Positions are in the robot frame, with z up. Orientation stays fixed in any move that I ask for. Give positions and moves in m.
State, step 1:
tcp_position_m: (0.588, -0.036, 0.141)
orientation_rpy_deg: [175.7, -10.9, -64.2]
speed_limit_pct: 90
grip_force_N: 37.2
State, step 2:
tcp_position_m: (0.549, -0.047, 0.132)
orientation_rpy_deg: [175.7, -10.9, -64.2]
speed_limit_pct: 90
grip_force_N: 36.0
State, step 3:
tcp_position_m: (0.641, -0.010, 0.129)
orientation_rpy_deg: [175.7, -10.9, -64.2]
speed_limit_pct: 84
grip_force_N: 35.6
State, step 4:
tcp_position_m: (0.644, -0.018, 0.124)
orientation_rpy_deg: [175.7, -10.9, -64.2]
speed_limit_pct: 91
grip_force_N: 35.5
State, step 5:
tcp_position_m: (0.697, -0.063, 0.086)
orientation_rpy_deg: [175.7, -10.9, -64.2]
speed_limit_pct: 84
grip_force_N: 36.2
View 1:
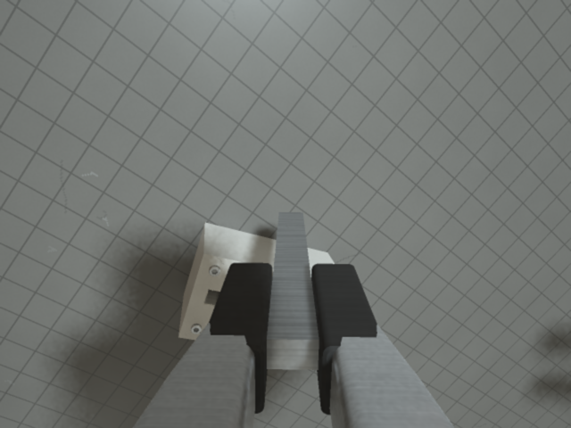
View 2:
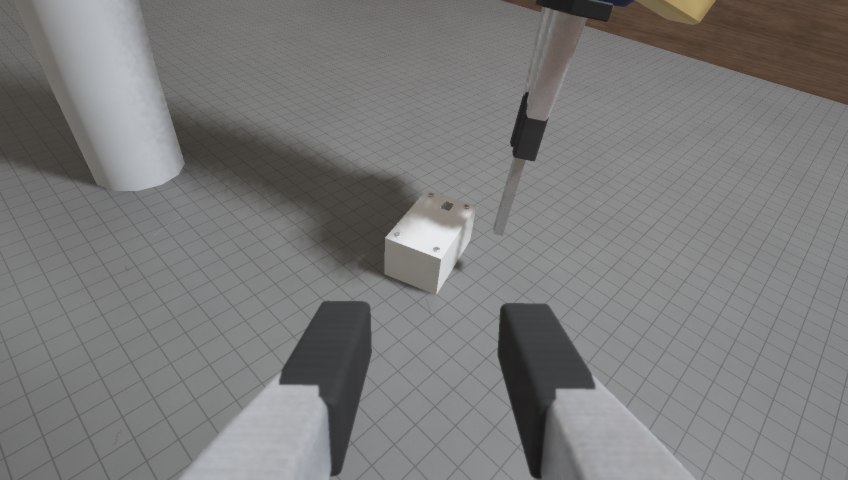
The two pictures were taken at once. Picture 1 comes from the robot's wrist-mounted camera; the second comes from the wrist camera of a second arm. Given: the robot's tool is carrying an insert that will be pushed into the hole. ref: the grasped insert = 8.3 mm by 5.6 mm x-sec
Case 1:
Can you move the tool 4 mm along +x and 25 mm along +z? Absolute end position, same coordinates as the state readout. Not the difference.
(0.701, -0.063, 0.111)

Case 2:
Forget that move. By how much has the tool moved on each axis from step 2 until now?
(0.148, -0.016, -0.046)

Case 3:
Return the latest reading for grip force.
36.2 N

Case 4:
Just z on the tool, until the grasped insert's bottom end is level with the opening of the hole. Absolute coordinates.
(0.697, -0.063, 0.081)
